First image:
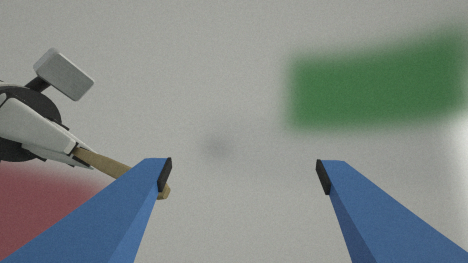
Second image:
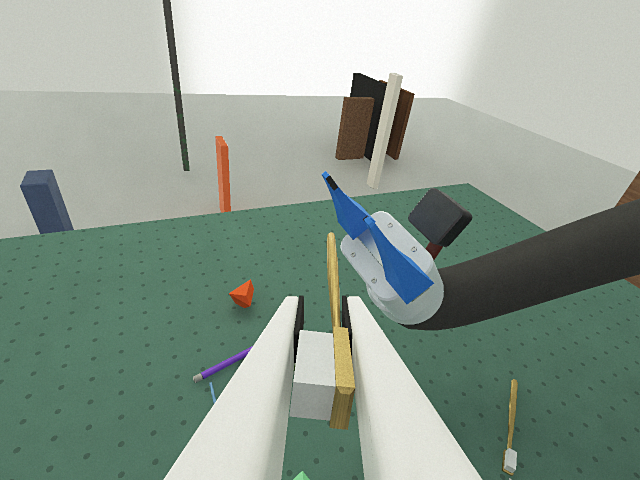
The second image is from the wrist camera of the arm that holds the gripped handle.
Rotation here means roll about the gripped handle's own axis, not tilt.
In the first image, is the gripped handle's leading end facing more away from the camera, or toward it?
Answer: Toward
